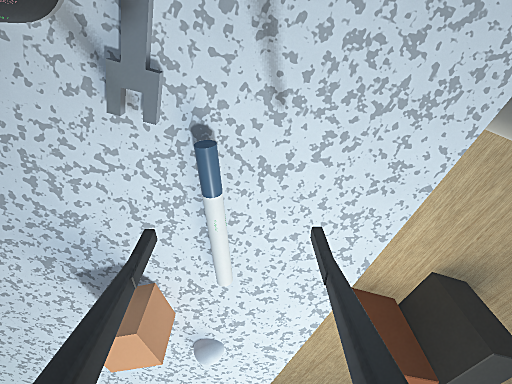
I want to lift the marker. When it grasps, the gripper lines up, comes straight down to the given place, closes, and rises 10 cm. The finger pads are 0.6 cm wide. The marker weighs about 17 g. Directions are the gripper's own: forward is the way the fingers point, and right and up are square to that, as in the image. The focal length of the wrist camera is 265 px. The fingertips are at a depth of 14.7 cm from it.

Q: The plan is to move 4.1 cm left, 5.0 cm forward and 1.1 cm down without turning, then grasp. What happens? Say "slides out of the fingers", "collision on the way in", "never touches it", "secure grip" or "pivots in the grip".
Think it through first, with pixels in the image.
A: Open fingertips: (123, 201) and (239, 199)
Their height above the table: 2.1 cm
Way in: clear.
Between the pads: nothing. They close 0.5 cm short of it.
Answer: never touches it
